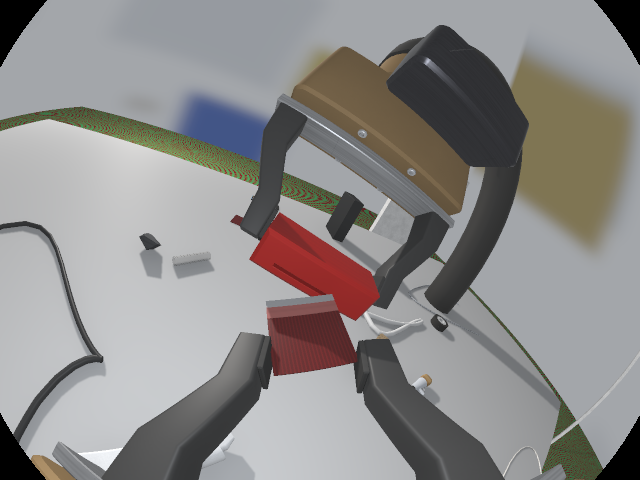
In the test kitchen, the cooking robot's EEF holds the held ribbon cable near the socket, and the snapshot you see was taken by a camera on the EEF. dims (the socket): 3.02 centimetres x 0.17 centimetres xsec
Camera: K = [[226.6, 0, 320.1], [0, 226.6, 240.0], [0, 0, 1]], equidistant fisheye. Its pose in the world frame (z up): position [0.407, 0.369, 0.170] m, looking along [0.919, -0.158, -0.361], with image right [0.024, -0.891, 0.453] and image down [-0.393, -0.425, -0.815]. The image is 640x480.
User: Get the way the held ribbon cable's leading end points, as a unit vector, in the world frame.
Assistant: [0.96, 0.29, -0.01]
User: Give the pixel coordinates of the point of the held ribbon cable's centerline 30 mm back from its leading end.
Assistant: [314, 356]
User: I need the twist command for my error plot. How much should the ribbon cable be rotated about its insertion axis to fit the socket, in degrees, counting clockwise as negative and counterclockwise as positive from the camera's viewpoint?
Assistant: -32°
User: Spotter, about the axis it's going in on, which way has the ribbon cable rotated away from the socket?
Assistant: Counterclockwise
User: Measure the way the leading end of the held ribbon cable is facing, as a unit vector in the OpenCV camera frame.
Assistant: [-0.24, -0.49, 0.84]
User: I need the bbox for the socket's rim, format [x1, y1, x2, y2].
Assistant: [272, 263, 331, 299]
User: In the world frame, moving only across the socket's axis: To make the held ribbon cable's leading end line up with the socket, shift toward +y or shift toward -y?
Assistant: +y
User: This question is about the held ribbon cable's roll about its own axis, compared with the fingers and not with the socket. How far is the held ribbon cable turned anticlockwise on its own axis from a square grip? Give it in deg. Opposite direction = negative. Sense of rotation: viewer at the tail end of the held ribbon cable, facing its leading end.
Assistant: -1
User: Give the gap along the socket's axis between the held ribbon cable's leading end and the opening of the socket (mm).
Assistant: 5 mm
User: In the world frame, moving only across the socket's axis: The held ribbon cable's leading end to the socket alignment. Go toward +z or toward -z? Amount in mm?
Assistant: +z, 5 mm
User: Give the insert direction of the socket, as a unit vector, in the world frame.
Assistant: [1.00, 0.00, -0.03]
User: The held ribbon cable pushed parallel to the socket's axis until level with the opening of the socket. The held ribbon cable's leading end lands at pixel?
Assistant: [300, 291]
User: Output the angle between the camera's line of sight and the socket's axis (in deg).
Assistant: 33°
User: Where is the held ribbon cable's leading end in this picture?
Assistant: [299, 298]
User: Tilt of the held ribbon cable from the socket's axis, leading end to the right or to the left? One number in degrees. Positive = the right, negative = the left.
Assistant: -16
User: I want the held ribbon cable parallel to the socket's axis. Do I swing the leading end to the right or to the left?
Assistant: Right
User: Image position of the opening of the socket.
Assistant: [302, 282]
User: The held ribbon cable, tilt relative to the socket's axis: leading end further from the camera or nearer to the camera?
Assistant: Nearer
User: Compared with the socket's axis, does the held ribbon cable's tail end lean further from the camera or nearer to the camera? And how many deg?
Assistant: Further, 6°
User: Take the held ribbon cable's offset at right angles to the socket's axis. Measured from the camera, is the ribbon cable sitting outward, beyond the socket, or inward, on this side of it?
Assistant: Outward
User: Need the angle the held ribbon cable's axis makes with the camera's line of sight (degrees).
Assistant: 45°
